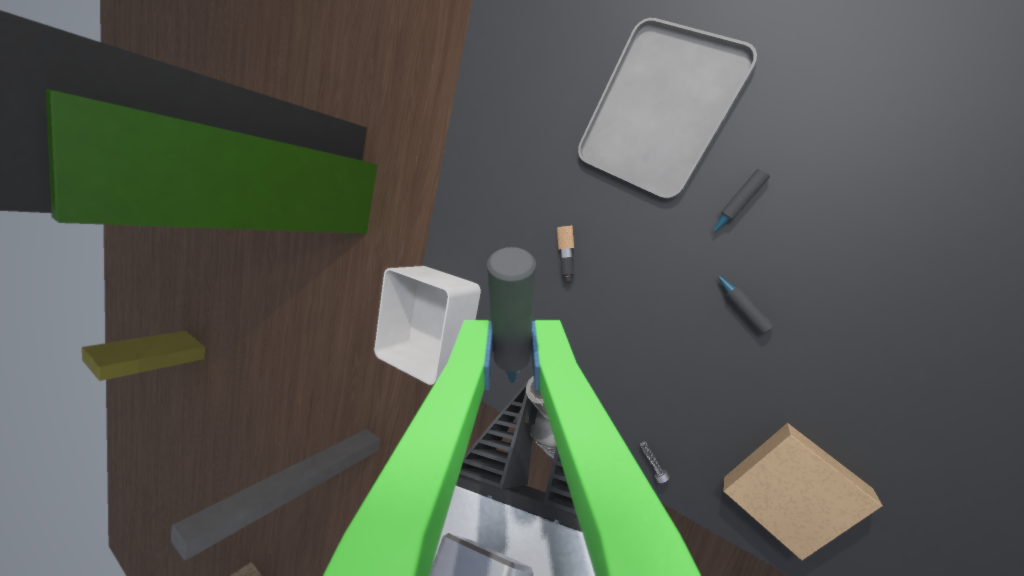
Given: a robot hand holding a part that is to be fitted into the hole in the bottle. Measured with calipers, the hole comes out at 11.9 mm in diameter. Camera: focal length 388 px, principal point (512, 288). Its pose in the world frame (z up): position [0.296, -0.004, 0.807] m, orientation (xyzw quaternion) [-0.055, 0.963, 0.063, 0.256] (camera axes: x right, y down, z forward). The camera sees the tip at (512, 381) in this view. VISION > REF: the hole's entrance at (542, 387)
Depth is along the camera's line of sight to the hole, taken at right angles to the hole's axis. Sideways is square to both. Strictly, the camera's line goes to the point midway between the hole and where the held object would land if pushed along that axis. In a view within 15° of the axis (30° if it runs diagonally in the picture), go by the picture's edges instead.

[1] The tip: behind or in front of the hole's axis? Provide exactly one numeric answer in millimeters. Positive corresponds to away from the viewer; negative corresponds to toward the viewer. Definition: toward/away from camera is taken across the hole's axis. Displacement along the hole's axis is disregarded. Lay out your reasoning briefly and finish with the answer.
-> Tip at (512, 381), hole at (542, 387)
Gap along the axis ≈ 27.2 mm
Pushed straight in, it lands at (534, 407)
Its miss has a component of 11.0 px toward the viewer
Scale that way ≈ 1.86 px/mm
Offset = 11.0 / 1.86 = 5.9 mm
Answer: -5.9
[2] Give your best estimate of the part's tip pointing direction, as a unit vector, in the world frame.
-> [0.26, 0.78, -0.57]
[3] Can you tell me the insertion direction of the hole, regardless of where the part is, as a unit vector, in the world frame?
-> [-0.07, 0.69, -0.72]
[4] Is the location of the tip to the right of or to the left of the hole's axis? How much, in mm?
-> left, 8.9 mm
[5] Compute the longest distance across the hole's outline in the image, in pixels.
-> 25 px
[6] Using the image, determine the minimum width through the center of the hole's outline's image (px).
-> 21 px
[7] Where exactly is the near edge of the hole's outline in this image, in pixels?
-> (548, 395)
